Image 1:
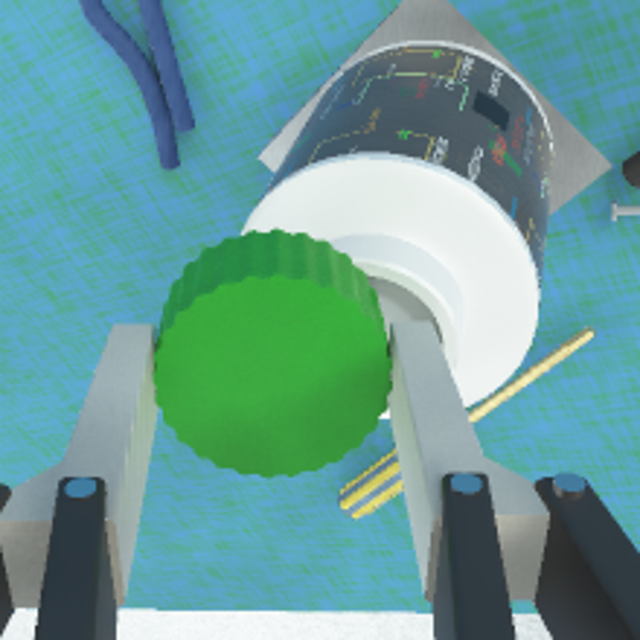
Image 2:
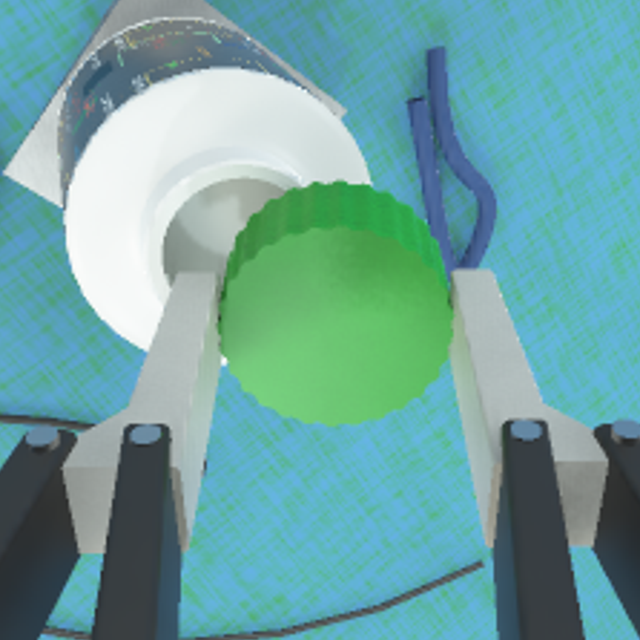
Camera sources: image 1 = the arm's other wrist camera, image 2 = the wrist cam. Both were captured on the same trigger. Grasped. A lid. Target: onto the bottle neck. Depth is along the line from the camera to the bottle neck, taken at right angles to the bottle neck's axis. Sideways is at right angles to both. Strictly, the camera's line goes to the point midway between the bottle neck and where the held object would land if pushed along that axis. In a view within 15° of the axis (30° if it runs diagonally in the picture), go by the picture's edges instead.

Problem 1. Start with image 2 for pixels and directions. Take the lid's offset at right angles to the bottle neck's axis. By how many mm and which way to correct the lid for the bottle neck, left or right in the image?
14 mm left
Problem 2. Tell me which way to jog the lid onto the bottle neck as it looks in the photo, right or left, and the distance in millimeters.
Left, 14 millimeters
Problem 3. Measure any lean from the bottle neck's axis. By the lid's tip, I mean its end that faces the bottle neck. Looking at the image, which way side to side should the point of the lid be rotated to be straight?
Left
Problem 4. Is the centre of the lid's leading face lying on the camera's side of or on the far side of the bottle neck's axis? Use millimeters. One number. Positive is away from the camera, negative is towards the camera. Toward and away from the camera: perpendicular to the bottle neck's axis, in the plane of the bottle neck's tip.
13
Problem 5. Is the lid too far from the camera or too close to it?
Too far from the camera, by 13 mm.
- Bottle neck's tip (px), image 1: (366, 340)
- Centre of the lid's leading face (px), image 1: (272, 330)
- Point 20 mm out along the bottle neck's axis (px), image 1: (347, 398)
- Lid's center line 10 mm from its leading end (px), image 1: (272, 355)
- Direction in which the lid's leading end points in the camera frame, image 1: [-0.02, -0.52, 0.86]
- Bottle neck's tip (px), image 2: (239, 252)
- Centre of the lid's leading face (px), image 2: (335, 280)
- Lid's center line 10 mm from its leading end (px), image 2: (335, 305)
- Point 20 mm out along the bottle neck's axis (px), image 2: (259, 290)
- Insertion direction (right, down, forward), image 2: [-0.29, -0.41, 0.86]
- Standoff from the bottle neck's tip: 9 mm
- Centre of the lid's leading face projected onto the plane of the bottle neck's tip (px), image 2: (324, 264)
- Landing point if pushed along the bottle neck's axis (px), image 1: (283, 307)
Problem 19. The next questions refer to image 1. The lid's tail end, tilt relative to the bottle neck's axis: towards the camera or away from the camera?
Towards
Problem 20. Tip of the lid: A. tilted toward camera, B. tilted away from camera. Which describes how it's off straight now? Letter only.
B
